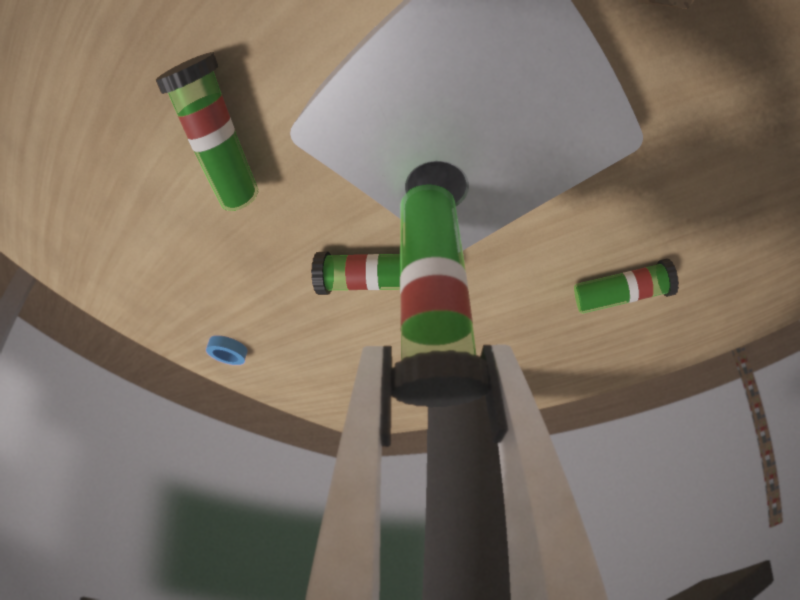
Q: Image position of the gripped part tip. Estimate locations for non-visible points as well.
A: (427, 204)

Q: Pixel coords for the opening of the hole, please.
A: (437, 187)

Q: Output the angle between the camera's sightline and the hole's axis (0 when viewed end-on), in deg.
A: 36.4

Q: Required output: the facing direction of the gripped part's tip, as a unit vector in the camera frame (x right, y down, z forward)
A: [0.00, -0.83, 0.56]

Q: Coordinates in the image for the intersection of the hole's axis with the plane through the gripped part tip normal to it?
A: (437, 190)

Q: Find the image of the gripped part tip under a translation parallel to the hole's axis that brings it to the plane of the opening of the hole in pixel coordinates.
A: (427, 201)

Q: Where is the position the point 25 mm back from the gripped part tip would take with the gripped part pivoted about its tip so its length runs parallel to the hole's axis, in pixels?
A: (429, 262)

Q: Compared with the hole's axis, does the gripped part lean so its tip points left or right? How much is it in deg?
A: 2.0° left

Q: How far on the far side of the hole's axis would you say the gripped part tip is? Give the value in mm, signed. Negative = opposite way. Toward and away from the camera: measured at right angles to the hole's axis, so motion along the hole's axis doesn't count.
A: 5.3

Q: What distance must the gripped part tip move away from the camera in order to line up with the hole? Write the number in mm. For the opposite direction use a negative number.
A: -5.3

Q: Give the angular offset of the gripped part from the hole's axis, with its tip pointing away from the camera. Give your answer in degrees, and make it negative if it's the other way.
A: -1.5

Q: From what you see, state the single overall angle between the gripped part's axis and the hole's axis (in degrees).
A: 2.5
